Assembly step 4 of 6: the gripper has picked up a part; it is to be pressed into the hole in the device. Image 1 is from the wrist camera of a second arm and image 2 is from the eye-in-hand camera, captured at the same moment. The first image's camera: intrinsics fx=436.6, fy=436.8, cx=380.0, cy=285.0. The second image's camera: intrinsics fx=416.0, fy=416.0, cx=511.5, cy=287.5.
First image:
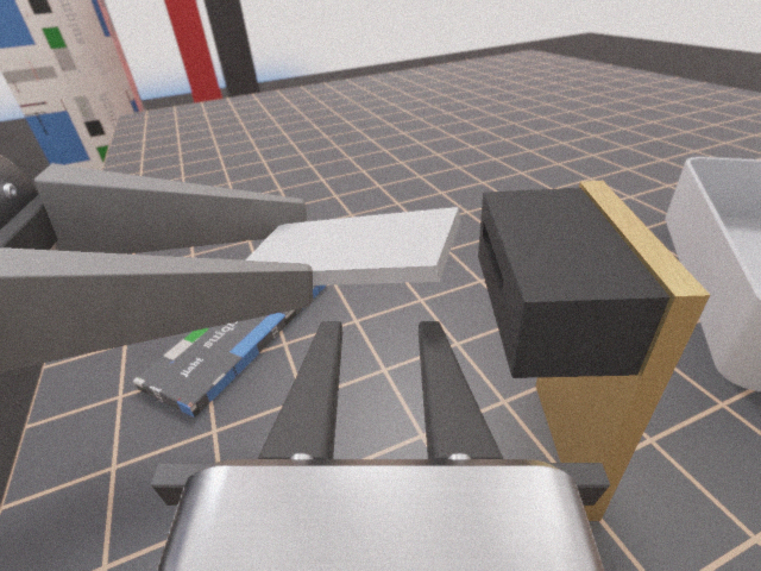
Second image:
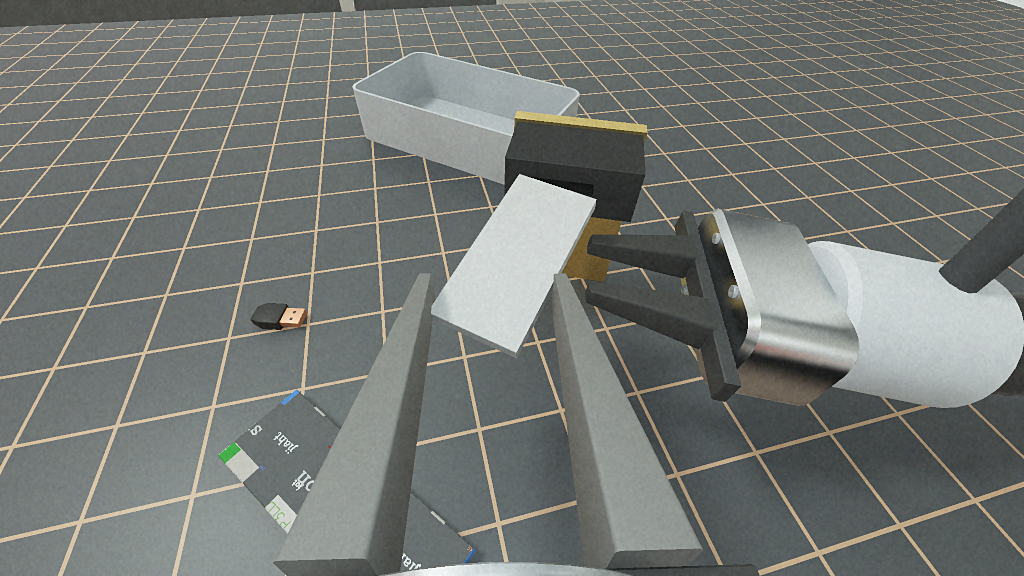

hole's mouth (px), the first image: x=491, y=255
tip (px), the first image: x=449, y=241
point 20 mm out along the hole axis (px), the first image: x=434, y=258
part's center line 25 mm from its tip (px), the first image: x=381, y=245
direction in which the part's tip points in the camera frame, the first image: [0.91, -0.02, -0.40]
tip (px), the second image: x=556, y=190
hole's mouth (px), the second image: x=554, y=185
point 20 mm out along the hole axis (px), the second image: x=550, y=210
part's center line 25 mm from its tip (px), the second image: x=533, y=230
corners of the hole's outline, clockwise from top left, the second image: x=516, y=175, x=594, y=184, x=592, y=196, x=516, y=186
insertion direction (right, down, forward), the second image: [0.17, -0.74, 0.65]
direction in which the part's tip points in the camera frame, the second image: [0.45, -0.78, 0.43]
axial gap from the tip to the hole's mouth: 15 mm
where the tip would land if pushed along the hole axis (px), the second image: x=560, y=172
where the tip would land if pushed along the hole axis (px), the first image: x=494, y=239
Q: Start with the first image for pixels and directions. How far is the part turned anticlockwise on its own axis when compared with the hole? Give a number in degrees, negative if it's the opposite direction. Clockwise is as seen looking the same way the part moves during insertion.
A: +1
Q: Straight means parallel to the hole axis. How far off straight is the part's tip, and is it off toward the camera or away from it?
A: 20°, toward the camera
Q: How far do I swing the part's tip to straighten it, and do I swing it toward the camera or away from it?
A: 20°, away from the camera
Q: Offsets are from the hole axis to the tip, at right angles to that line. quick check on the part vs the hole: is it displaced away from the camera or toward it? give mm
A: toward the camera, 6 mm
